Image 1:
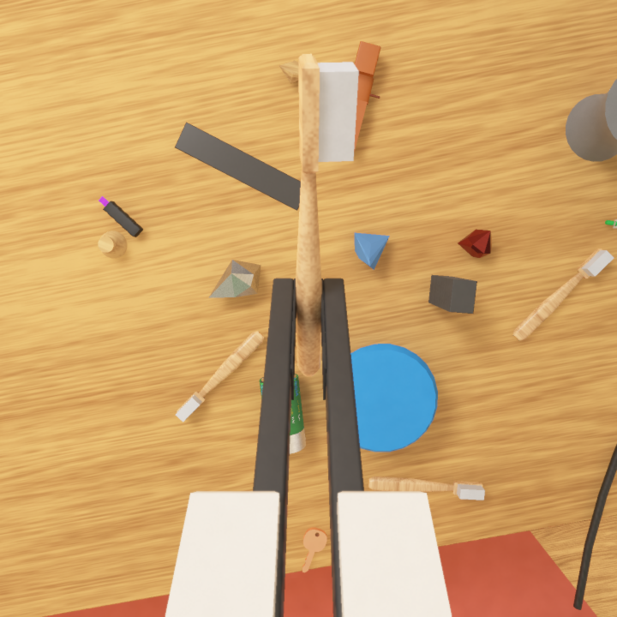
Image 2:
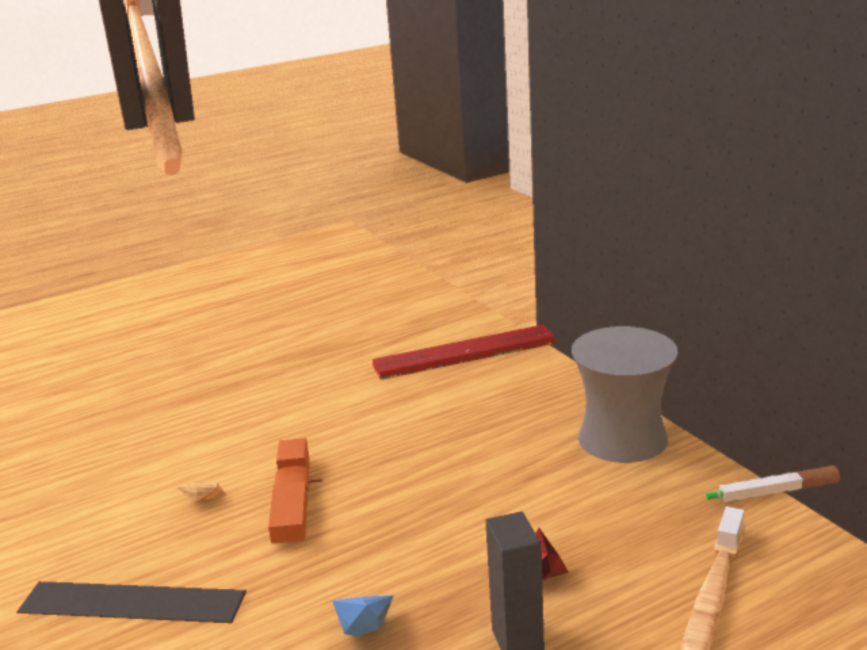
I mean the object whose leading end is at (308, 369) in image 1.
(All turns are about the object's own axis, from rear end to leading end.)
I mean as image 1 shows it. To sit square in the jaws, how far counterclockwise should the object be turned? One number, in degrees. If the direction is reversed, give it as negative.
-5

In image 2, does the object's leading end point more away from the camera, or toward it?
toward

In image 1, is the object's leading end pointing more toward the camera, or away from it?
away
